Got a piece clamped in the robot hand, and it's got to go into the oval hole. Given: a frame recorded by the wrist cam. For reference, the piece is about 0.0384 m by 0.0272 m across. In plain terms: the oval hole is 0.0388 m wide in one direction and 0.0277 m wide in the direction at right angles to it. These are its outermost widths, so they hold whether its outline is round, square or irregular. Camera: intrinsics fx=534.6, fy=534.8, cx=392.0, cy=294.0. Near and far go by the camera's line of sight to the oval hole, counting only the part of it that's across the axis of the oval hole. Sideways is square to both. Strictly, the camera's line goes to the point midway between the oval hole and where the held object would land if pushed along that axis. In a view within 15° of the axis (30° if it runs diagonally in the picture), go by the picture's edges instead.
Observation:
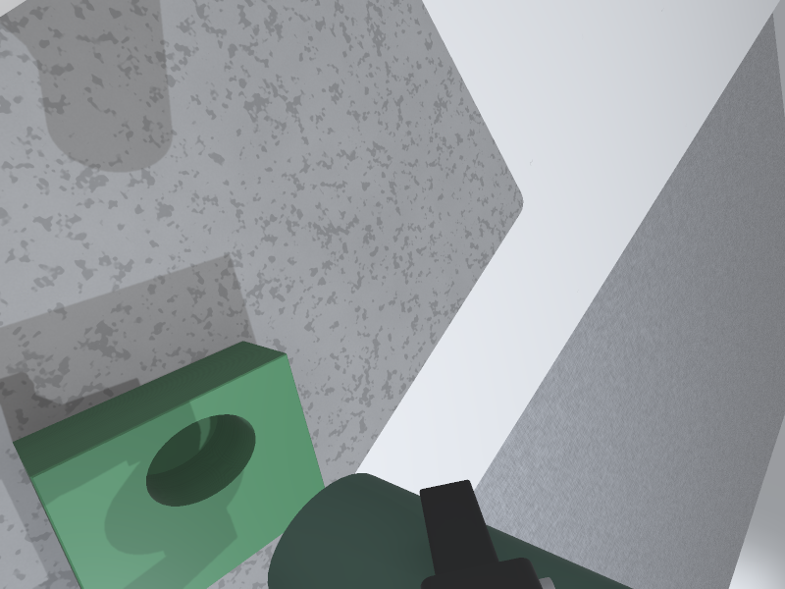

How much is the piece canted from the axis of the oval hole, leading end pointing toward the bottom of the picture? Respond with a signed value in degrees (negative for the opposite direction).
3

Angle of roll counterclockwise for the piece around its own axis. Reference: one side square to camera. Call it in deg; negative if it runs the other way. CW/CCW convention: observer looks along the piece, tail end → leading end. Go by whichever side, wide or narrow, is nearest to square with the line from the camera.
-32

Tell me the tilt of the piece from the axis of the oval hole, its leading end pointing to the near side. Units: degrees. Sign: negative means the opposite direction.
4

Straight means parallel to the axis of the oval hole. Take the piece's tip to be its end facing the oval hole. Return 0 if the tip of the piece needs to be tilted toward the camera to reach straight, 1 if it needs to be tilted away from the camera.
1

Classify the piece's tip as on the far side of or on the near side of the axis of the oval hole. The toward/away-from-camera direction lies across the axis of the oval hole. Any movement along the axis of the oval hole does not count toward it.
Far side

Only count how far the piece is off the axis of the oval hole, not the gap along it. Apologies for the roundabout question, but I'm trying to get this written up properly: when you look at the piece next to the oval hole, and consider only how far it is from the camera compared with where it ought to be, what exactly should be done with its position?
Move it closer to the camera
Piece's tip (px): (332, 536)
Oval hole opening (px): (204, 459)
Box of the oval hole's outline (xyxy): [146, 414, 255, 506]
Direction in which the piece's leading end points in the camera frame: [-0.73, -0.08, 0.68]
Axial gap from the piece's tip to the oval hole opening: 69.5 mm
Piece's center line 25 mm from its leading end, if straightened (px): (401, 584)
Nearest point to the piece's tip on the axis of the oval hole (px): (320, 544)
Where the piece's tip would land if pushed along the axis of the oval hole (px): (214, 454)
